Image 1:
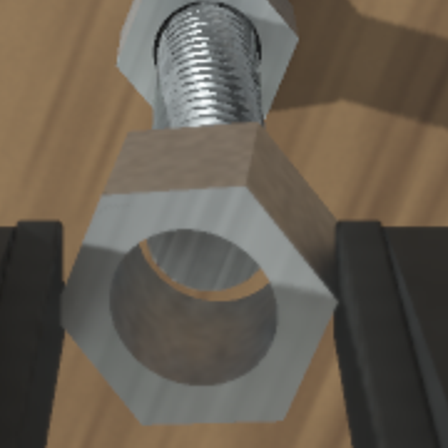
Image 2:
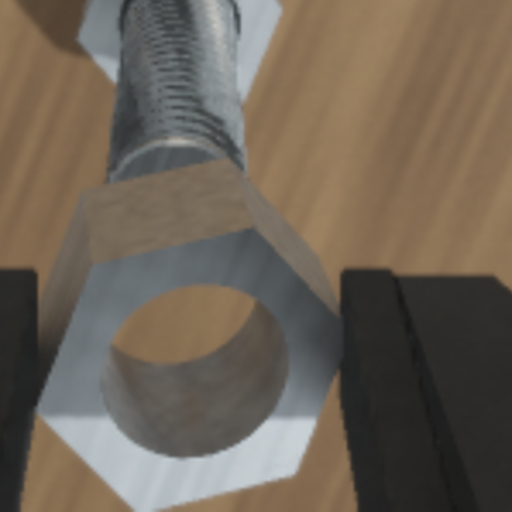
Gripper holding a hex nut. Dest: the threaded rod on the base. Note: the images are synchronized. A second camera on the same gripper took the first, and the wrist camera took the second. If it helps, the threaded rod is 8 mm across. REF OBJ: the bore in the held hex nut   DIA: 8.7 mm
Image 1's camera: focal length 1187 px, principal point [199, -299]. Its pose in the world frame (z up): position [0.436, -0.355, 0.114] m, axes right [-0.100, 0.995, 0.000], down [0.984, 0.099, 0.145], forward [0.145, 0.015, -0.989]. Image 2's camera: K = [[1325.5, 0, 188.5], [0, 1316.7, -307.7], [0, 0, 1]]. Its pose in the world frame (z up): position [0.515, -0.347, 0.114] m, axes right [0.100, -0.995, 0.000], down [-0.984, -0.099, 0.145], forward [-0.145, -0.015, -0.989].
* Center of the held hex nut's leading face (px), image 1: [211, 230]
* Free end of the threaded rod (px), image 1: [210, 234]
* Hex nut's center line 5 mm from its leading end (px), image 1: [197, 286]
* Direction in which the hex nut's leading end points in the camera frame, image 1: [0.15, -0.14, 0.98]
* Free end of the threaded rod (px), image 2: [176, 208]
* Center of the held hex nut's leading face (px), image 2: [175, 285]
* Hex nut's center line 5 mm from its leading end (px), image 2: [190, 347]
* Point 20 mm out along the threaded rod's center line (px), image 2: [171, 489]
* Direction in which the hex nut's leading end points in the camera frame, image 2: [-0.15, -0.14, 0.98]
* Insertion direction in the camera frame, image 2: [0.00, -0.15, 0.99]
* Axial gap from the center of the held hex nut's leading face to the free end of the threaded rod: 3.3 mm
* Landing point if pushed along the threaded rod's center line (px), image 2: [175, 249]
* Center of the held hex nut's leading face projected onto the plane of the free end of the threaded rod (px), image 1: [210, 198]
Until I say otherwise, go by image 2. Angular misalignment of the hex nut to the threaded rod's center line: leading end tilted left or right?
Left
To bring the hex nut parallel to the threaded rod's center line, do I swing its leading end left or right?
Right
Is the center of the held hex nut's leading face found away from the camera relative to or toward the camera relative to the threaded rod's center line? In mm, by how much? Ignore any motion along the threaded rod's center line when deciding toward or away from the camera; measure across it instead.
2.3 mm away
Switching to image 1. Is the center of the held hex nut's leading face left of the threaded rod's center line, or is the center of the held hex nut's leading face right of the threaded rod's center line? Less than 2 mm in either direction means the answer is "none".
none
